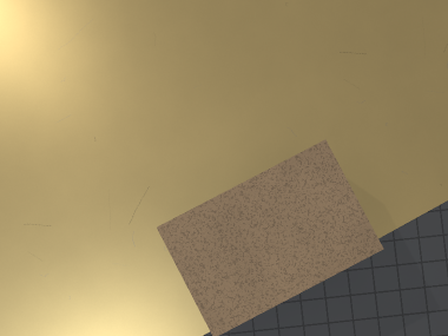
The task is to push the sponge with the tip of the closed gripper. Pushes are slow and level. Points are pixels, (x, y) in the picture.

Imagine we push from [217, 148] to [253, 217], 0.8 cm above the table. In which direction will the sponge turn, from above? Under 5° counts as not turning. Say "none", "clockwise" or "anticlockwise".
none
